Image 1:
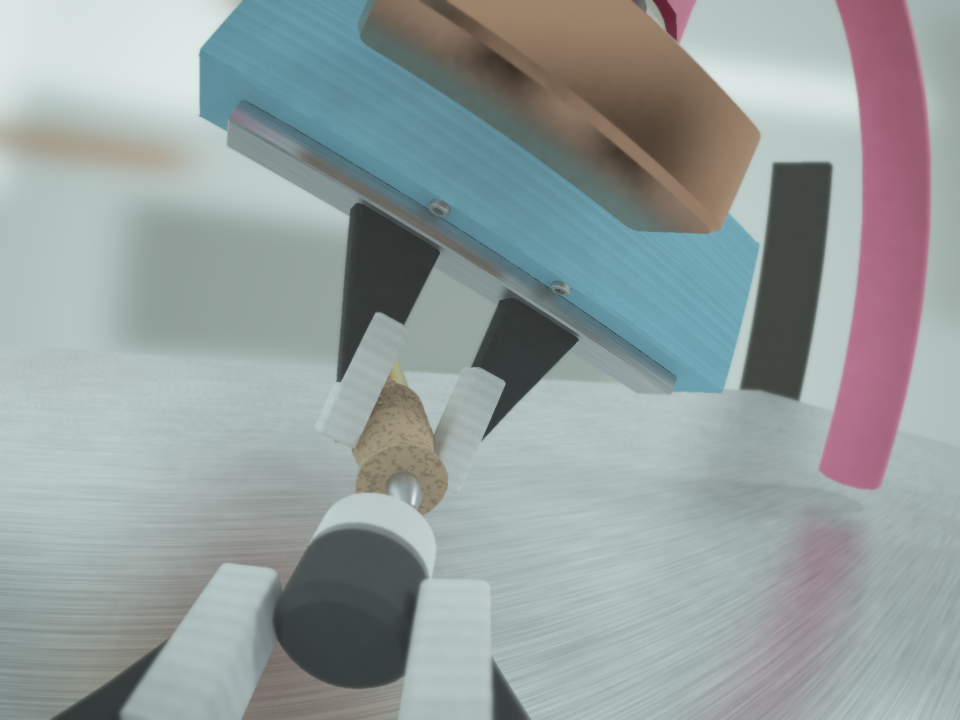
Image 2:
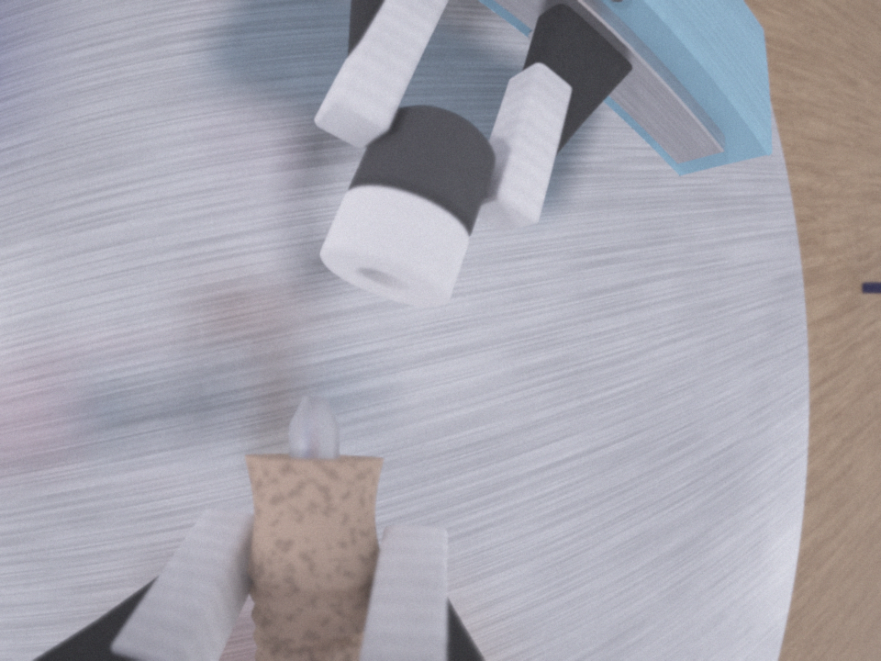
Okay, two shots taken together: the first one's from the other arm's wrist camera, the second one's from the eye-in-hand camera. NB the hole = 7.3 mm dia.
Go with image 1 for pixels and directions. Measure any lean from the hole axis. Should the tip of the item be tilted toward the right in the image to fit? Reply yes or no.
no
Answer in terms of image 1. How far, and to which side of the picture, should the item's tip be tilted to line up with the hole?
18.4° to the left
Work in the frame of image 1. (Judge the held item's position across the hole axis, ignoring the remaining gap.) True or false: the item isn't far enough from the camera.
False
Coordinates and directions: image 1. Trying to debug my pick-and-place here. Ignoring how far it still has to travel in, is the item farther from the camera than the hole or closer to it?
Farther
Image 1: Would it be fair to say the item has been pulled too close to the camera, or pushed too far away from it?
pushed
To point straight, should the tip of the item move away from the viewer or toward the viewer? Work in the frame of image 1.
toward
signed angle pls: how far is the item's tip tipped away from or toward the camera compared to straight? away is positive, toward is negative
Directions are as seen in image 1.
+3.7°
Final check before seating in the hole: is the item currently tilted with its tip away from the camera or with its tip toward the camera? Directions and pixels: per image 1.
It is tilted with its tip 3.7° away from the camera.
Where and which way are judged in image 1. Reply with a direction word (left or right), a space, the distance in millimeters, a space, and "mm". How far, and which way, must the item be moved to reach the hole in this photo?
left 3.1 mm
